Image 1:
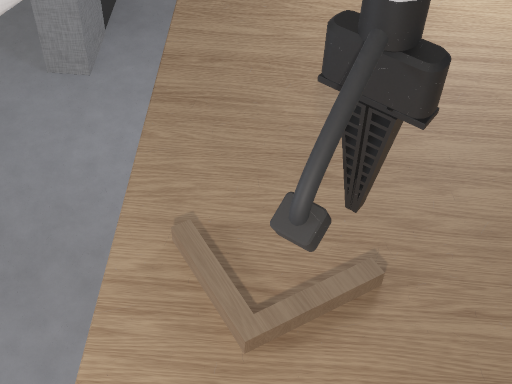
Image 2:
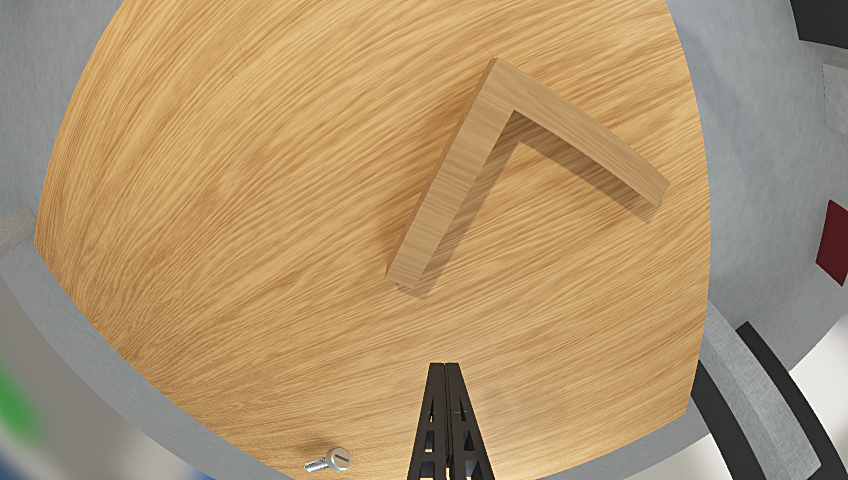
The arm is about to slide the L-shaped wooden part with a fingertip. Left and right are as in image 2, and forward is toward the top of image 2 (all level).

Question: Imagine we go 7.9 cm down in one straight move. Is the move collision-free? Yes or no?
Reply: Yes
